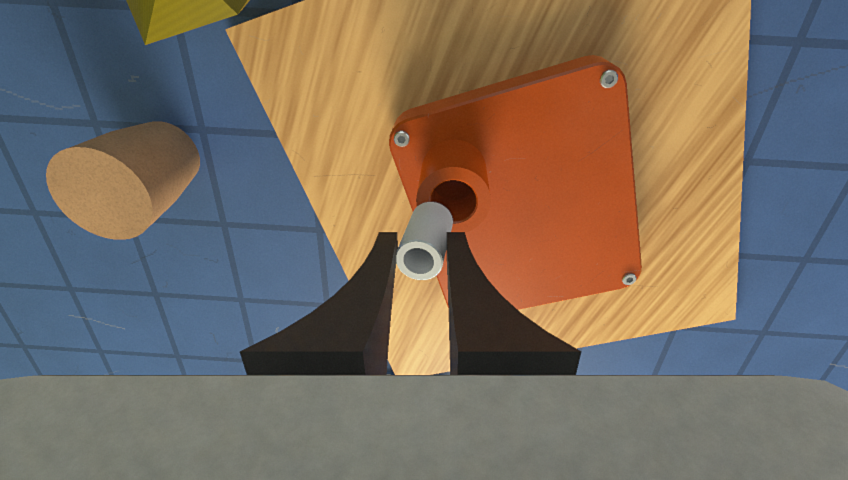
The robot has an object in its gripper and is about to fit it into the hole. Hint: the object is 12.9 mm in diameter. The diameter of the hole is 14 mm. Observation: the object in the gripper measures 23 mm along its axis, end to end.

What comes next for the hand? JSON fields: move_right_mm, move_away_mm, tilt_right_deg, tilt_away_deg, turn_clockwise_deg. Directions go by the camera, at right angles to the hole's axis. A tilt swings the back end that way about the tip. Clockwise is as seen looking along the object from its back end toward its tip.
{"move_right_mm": 6.1, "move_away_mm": -6.4, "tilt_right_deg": 6, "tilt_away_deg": 0, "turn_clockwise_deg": 0}
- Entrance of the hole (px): (453, 202)
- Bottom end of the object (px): (432, 220)
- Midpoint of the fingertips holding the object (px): (422, 239)
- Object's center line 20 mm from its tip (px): (420, 255)
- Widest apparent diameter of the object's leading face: 42 px
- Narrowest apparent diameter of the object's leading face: 36 px
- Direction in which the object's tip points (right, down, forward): [0.15, -0.52, 0.84]

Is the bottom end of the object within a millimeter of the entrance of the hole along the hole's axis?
Yes
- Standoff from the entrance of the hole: 1 mm
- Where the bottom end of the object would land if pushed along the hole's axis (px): (432, 219)
